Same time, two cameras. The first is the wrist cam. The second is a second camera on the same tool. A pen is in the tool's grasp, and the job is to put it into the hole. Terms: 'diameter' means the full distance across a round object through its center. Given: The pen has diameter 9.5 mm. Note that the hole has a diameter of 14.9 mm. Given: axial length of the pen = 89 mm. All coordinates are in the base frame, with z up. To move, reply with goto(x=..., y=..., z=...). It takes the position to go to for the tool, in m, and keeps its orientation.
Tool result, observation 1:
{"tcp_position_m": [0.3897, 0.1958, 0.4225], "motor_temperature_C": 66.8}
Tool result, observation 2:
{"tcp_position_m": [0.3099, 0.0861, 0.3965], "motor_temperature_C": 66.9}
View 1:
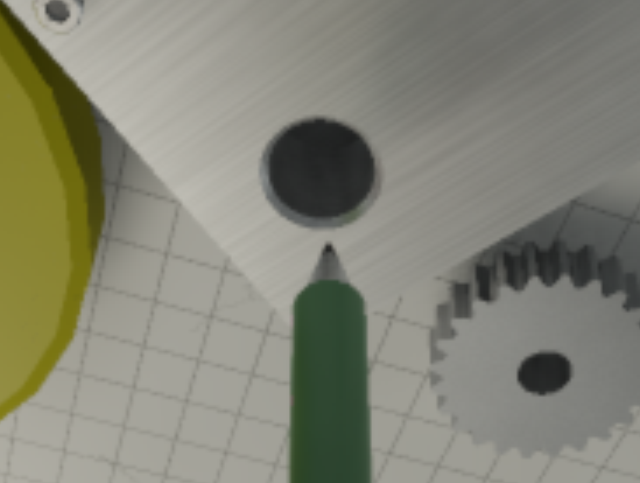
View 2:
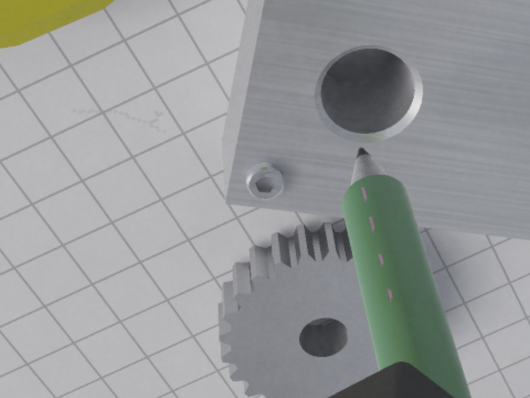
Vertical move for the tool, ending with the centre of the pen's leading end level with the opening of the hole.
goto(x=0.3099, y=0.0861, z=0.3864)
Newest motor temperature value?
66.9 C
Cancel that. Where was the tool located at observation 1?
[0.3897, 0.1958, 0.4225]
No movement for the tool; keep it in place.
goto(x=0.3099, y=0.0861, z=0.3965)
